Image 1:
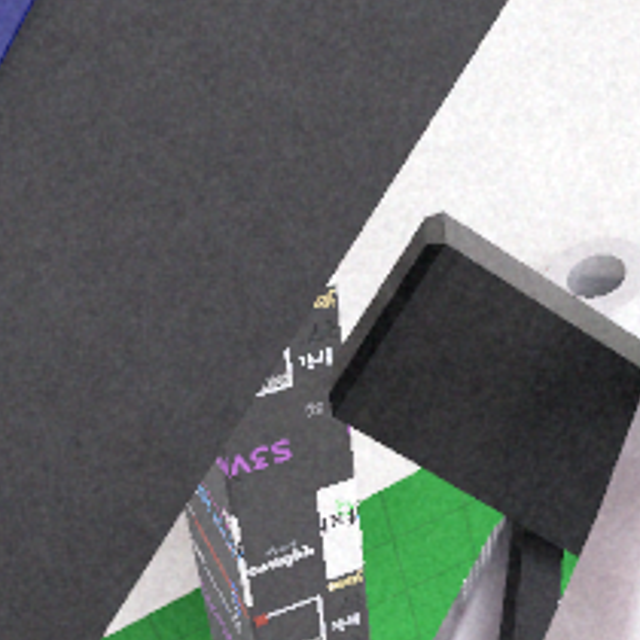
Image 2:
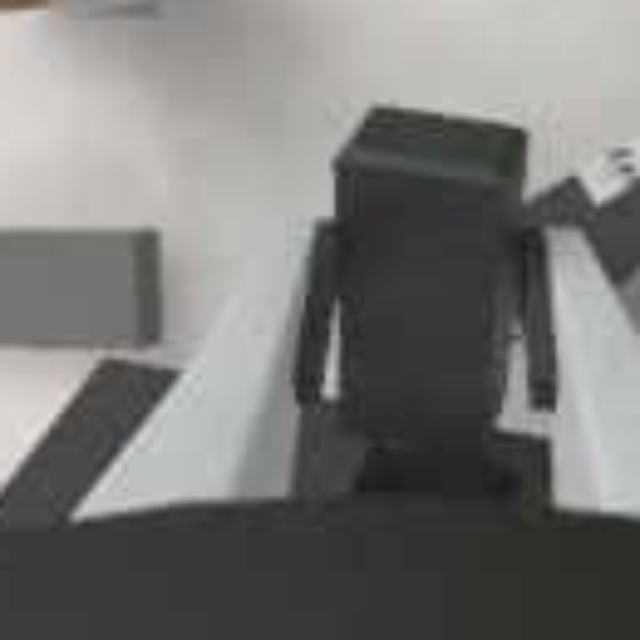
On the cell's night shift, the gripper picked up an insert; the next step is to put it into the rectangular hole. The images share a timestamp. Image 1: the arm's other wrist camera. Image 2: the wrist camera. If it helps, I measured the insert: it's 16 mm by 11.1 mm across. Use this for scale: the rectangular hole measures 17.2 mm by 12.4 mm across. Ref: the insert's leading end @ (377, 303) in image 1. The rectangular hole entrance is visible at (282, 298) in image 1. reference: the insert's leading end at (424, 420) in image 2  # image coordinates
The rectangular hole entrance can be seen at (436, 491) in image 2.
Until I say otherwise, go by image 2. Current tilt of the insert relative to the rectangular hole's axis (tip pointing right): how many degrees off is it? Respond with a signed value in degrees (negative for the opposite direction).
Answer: 0

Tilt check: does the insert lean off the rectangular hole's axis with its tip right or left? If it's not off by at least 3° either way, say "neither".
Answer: neither

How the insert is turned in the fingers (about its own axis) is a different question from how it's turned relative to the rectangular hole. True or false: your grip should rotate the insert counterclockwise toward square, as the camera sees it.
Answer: True

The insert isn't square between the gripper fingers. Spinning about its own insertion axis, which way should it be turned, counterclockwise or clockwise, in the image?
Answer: counterclockwise

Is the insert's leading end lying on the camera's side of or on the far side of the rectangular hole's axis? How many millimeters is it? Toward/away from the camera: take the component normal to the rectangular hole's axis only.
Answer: far side, 4.1 mm

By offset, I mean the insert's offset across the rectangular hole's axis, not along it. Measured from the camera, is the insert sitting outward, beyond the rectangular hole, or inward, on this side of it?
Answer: Outward

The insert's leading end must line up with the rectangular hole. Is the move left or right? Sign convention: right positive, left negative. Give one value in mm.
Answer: +1.6

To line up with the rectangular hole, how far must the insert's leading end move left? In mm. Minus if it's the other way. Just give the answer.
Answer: -1.6

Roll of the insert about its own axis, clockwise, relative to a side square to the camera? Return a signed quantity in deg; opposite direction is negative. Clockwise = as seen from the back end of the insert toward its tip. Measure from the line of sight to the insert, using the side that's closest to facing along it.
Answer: +14

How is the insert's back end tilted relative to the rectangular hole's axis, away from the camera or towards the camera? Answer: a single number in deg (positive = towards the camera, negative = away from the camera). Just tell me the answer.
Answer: +1

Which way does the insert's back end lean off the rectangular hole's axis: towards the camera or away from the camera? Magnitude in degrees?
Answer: towards, 1°
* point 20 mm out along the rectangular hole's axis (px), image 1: (506, 431)
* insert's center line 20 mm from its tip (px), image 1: (587, 431)
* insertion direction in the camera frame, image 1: [-0.81, -0.48, -0.34]
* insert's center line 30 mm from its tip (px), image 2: (432, 184)
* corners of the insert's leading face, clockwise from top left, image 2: (376, 383), (494, 407), (475, 460), (351, 434)
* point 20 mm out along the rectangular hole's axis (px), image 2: (442, 346)
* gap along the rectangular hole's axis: 6.6 mm
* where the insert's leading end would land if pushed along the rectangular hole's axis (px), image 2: (422, 465)
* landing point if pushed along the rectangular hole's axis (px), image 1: (302, 258)

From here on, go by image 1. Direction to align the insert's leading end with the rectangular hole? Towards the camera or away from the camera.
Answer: towards
